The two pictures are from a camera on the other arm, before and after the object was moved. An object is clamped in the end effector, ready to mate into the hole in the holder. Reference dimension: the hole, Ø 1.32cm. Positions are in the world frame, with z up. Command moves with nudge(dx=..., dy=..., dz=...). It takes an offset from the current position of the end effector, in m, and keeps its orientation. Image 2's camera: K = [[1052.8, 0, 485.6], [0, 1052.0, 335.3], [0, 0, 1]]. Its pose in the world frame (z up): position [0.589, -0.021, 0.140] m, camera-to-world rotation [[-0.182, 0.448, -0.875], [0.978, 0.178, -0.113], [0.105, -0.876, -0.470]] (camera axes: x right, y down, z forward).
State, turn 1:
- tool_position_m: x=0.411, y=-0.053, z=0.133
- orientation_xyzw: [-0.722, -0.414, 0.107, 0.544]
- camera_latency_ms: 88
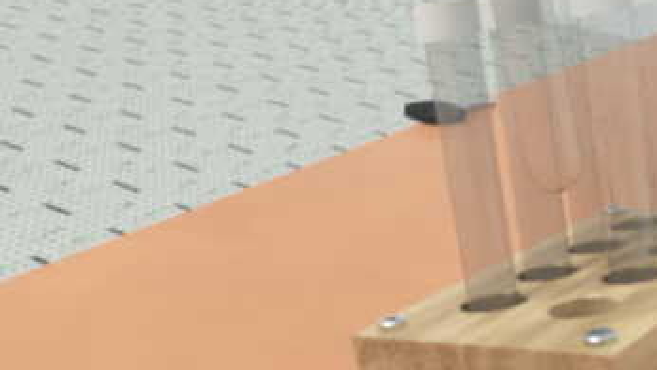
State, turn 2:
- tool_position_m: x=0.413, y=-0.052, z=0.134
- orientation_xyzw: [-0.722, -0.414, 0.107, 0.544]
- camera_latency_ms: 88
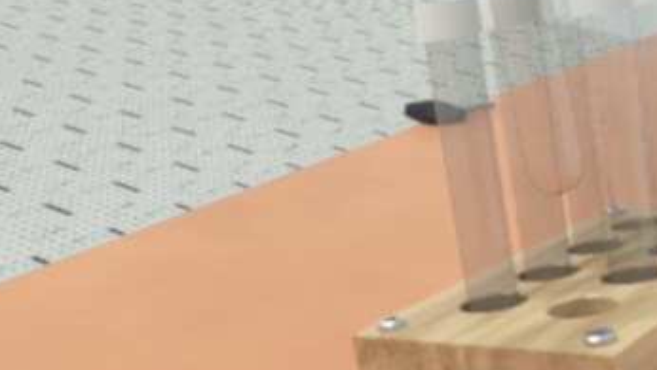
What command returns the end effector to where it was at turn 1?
nudge(dx=-0.002, dy=-0.001, dz=-0.001)
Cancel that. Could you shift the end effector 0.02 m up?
nudge(dx=0.000, dy=0.000, dz=0.020)
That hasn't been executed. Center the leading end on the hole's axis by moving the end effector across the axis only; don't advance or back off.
nudge(dx=-0.006, dy=0.000, dz=-0.001)
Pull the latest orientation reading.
[-0.722, -0.414, 0.107, 0.544]
